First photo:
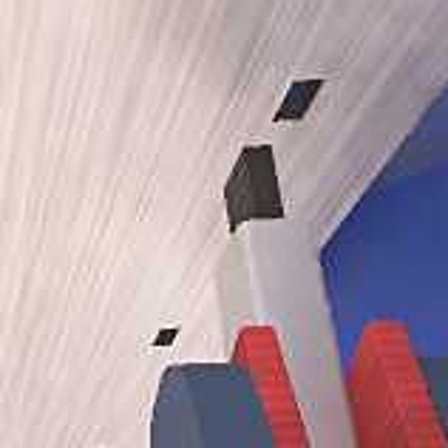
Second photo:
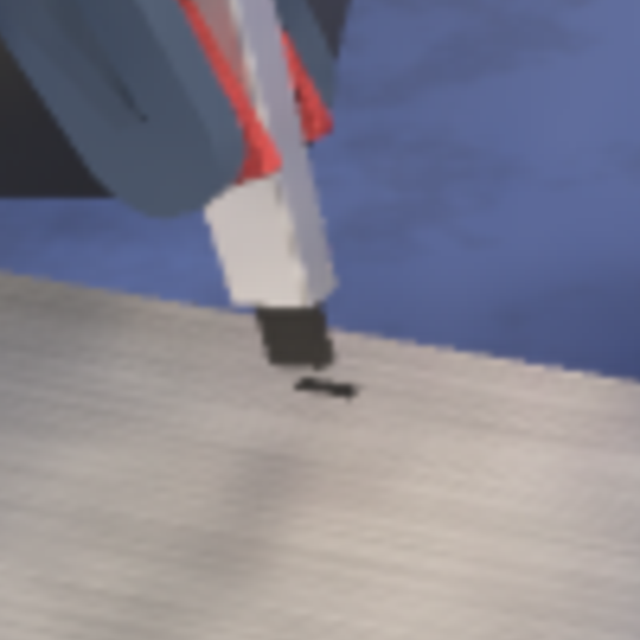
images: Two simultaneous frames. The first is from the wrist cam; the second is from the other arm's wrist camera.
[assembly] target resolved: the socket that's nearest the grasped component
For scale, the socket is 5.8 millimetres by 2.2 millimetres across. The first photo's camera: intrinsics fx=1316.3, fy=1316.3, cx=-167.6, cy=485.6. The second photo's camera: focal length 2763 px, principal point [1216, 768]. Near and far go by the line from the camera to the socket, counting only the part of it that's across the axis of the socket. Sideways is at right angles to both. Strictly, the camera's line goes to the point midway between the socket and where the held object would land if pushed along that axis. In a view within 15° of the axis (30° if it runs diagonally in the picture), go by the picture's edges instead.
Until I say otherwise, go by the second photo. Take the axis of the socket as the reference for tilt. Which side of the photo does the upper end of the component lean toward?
The left.

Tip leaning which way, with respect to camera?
Toward the camera.

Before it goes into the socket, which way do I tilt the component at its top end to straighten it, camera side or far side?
Camera side

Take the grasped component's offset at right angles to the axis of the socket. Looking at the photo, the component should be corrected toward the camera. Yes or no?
No

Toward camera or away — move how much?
3.6 mm away from the camera.

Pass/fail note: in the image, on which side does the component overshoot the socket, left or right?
Left
